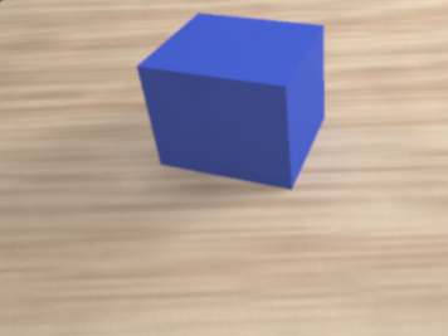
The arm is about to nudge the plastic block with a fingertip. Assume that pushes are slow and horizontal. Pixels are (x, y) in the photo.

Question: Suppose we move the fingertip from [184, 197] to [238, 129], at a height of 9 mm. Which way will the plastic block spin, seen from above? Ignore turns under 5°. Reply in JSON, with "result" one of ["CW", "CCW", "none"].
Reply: {"result": "none"}
